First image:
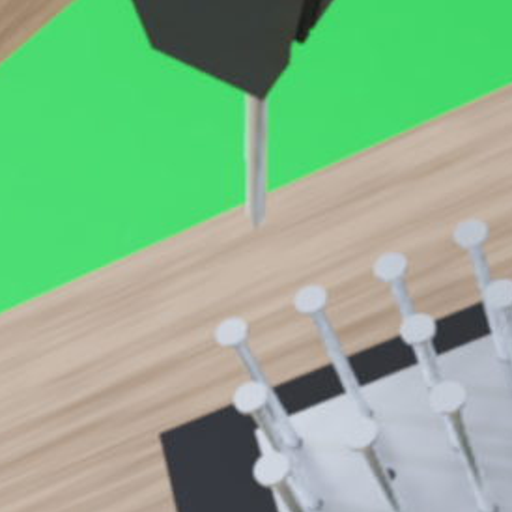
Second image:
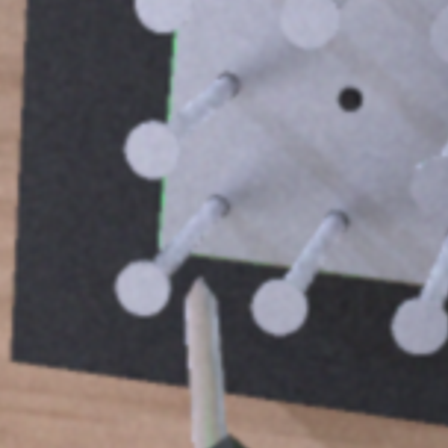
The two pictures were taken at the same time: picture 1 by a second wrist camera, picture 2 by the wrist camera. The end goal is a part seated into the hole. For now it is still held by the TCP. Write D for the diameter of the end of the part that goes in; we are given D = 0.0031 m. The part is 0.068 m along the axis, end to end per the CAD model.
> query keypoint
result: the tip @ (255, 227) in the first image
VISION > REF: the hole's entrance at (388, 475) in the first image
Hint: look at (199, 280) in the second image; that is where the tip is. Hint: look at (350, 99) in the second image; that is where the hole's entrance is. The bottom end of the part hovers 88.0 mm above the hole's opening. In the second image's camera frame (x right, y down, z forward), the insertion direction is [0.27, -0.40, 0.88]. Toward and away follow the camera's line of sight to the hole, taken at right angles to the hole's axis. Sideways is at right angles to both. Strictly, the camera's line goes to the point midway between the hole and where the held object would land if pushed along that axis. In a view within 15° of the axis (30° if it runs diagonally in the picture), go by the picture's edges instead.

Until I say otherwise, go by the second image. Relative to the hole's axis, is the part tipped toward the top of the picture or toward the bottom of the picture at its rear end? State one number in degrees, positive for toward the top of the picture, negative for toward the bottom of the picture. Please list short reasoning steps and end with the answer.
Tip at (199, 280)
20 mm back along its center line: (206, 389)
If it were straight, that would be at (151, 337)
The difference has a component of 52.6 px toward the bottom of the picture
At about 10.29 px/mm, that's 52.6 / 10.29 = 5.1 mm
Its rear end leans asin(5.1 / 20) = 15° that way, so its tip points toward the top of the picture
So: -15

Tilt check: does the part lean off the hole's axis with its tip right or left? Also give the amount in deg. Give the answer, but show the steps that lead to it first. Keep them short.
Tip at (199, 280)
20 mm back along its center line: (206, 389)
If it were straight, that would be at (151, 337)
The difference has a component of 53.0 px right
At about 10.52 px/mm, that's 53.0 / 10.52 = 5.0 mm
Its rear end leans asin(5.0 / 20) = 14° that way, so its tip points left
So: 14° left

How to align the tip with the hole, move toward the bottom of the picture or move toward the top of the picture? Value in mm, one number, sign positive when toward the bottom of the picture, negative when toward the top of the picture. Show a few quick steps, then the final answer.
Tip at (199, 280), hole at (350, 99)
Gap along the axis ≈ 88.0 mm
Pushed straight in, it lands at (336, 114)
Its miss has a component of 15.4 px toward the bottom of the picture
Scale that way ≈ 7.26 px/mm
Offset = 15.4 / 7.26 = 2.1 mm
So: -2.1

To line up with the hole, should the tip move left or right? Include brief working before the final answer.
Tip at (199, 280), hole at (350, 99)
Gap along the axis ≈ 88.0 mm
Pushed straight in, it lands at (336, 114)
Its miss has a component of 12.7 px left
Scale that way ≈ 7.15 px/mm
Offset = 12.7 / 7.15 = 1.8 mm
So: Right
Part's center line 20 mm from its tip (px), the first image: (256, 154)
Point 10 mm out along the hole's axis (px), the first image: (376, 452)
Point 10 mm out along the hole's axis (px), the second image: (339, 113)
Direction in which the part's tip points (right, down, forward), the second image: [0.00, -0.63, 0.78]
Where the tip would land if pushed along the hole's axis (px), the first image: (384, 486)

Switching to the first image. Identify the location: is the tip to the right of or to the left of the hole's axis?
Left

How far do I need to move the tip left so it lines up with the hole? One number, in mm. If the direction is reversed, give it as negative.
-1.8

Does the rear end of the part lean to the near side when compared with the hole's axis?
Yes

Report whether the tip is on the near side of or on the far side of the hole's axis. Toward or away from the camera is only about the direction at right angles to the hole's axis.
Near side

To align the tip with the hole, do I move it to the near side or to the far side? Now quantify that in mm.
2.1 mm to the far side
